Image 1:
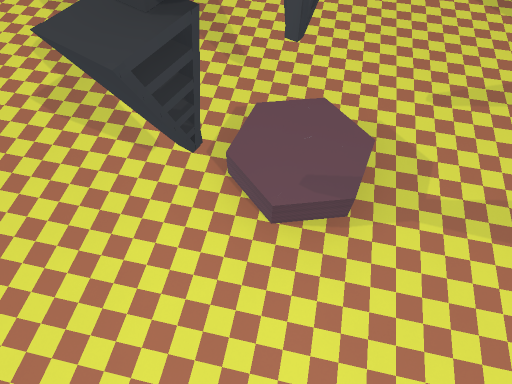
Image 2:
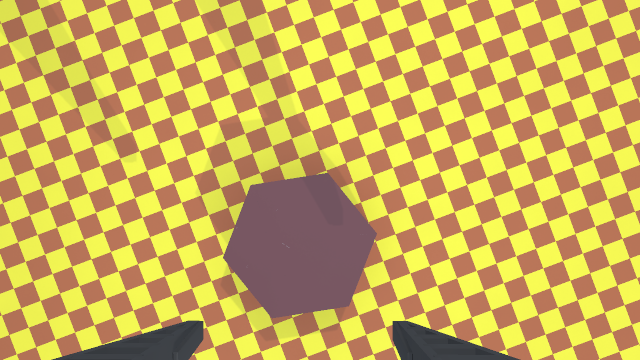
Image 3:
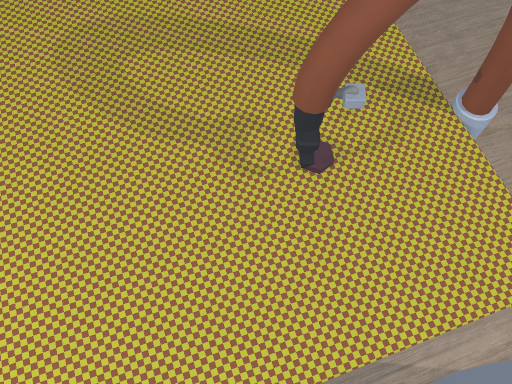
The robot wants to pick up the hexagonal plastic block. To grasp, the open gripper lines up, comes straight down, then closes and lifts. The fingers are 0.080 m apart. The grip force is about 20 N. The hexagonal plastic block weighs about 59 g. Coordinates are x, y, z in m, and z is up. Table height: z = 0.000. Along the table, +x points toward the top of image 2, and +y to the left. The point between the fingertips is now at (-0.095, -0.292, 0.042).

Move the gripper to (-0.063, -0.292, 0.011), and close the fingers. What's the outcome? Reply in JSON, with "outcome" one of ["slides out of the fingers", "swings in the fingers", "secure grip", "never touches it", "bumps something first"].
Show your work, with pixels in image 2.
Open fingertips: (222, 241) and (380, 241)
Their height above the table: 0.011 m
Way in: clear.
The fingers overlap it by 0.006 m from their tips.
Width at the pads: 0.073 m
Once gripped, the pads press on it about 20° from head-on.
Weight: about 59 g
Center of mass: (300, 242), 0.001 m horizontally from the middle of where it's gripped
The pads can hold that.
Answer: {"outcome": "secure grip"}

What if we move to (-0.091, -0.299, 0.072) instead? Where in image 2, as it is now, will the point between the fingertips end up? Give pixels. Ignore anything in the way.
(312, 353)
